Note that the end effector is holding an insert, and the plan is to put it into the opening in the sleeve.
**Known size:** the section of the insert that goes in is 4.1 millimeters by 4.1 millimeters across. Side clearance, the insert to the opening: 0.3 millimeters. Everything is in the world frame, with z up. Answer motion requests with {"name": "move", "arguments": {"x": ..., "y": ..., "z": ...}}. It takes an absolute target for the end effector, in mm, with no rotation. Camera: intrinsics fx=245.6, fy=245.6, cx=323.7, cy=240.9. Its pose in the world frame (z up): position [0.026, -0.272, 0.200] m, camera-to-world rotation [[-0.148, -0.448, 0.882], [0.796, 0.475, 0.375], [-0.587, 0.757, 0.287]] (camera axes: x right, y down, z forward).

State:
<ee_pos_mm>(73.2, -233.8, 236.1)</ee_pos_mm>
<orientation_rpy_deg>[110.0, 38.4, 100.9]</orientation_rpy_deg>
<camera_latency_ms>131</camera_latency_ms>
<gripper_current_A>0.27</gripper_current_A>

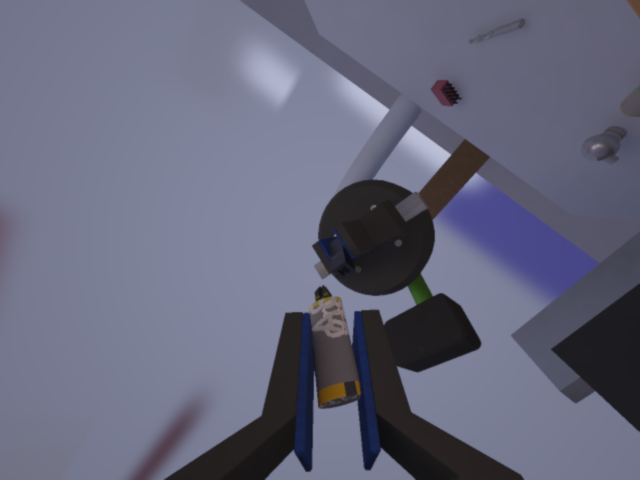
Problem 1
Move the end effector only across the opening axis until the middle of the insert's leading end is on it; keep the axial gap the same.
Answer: {"name": "move", "arguments": {"x": 75.1, "y": -211.2, "z": 246.9}}
